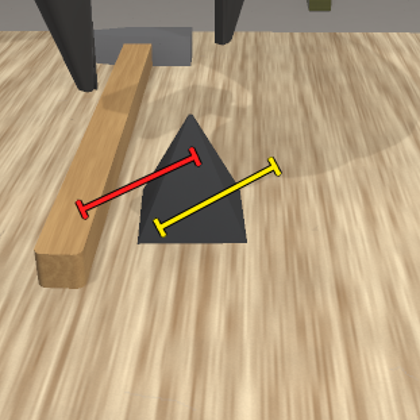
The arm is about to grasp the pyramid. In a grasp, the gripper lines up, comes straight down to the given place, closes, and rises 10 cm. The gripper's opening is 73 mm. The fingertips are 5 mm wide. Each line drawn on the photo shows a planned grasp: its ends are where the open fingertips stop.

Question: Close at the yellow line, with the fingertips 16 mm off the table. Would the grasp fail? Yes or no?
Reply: Yes
